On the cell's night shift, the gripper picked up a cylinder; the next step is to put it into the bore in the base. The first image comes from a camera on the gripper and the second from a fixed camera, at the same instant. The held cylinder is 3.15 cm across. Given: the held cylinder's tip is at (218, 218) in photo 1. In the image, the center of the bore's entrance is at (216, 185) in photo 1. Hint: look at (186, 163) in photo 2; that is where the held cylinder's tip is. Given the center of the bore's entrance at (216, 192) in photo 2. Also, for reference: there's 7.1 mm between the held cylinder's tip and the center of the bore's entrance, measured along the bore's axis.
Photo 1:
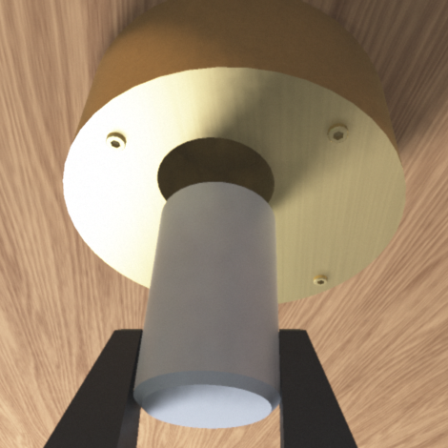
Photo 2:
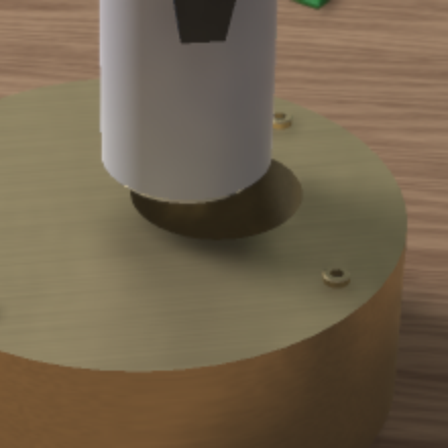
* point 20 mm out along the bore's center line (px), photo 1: (212, 241)
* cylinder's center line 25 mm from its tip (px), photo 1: (214, 294)
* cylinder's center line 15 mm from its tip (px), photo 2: (187, 92)
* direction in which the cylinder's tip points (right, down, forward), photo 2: [0.01, 0.77, 0.63]
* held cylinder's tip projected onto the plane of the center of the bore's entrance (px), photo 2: (186, 195)
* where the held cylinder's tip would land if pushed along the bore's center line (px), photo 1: (220, 200)
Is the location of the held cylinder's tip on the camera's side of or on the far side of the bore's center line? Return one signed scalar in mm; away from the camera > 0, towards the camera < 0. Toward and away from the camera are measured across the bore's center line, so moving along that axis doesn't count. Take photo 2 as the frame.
-1.4
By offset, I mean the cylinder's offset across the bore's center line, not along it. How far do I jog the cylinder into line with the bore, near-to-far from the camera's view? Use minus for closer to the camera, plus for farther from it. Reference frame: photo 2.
+1.4 mm
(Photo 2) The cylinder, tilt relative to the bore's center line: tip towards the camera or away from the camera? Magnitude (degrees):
0°
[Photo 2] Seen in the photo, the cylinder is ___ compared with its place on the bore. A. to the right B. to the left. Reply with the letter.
B
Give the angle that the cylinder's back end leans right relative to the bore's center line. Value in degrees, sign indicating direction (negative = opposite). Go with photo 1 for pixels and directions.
0
